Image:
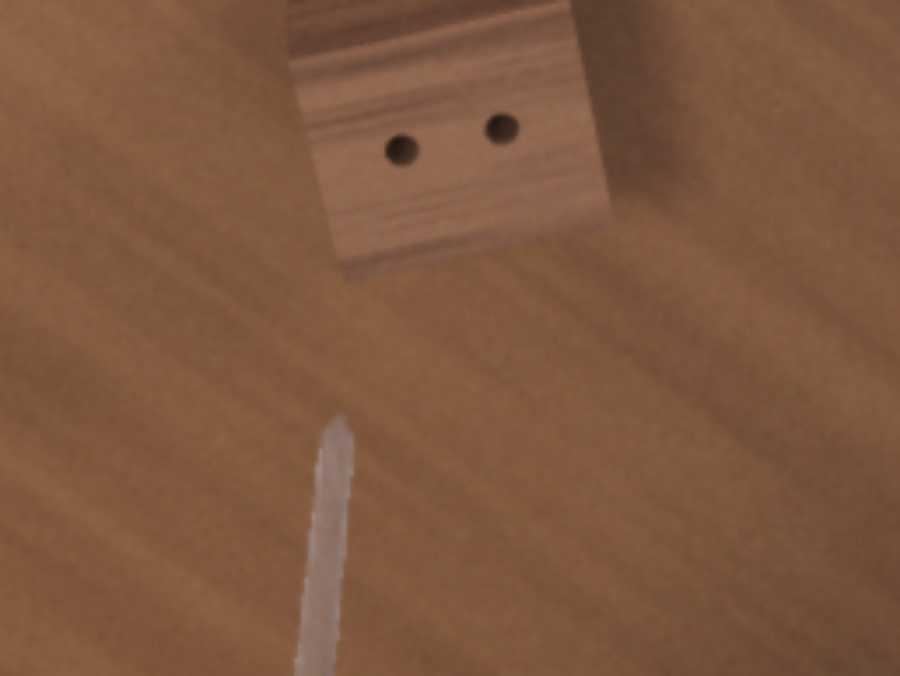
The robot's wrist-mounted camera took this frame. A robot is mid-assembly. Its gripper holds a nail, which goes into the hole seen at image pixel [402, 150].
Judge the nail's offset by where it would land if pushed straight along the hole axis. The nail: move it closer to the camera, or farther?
Closer

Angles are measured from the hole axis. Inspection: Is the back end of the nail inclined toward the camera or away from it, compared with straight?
The back end is inclined 2° away from the camera.

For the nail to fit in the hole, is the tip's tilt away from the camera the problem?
No

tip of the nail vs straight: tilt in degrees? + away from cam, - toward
-2°

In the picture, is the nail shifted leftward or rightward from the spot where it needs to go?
It's shifted leftward.

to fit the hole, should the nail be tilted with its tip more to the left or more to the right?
left

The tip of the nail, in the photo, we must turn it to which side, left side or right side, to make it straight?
left

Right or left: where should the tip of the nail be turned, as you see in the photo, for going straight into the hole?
left
